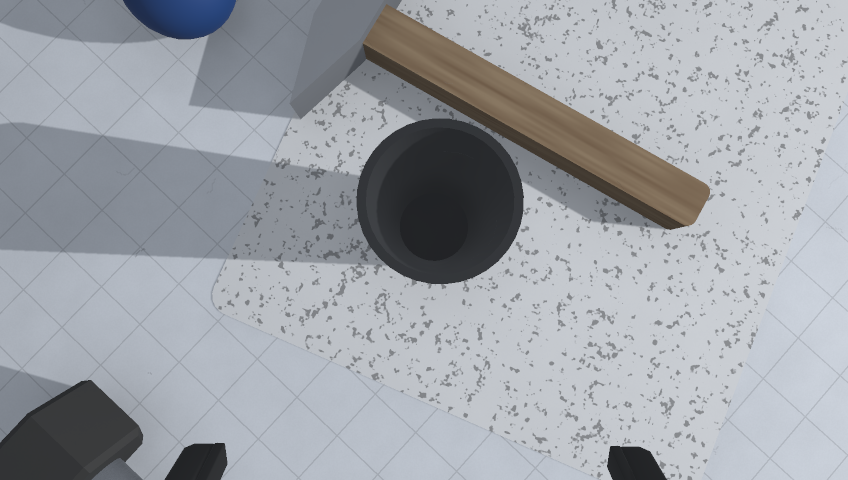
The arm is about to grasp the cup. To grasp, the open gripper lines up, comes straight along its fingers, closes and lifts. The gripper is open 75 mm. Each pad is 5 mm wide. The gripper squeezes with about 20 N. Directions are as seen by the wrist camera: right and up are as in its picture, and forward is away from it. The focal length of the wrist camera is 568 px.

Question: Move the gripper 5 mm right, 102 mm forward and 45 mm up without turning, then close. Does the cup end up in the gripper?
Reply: Yes
